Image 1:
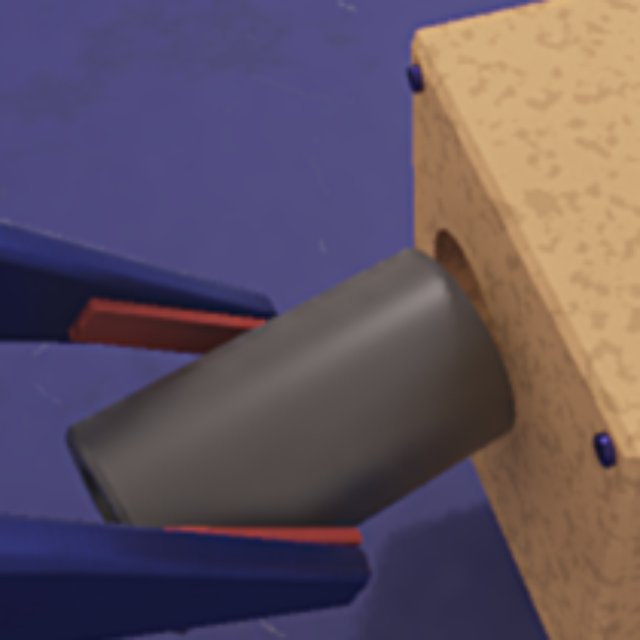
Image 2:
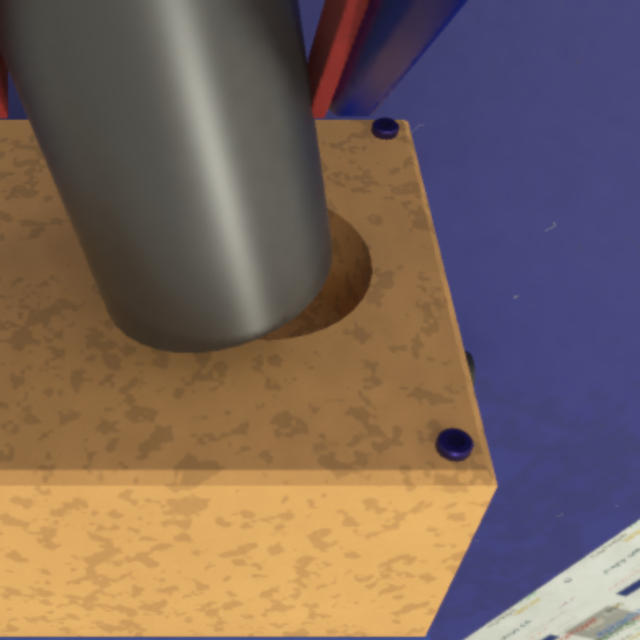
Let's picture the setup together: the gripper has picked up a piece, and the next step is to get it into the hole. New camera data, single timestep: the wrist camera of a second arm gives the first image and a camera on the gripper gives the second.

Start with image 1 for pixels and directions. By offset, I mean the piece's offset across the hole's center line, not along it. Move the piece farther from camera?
Yes
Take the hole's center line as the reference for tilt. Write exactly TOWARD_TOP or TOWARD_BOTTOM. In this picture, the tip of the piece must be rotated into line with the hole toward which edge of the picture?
TOWARD_BOTTOM
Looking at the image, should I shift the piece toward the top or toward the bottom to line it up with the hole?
Shift it toward the top of the image.
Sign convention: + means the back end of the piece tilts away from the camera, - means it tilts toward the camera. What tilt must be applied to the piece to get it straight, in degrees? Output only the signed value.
+7
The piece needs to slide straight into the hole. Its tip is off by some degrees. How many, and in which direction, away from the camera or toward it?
7 degrees, away from the camera.
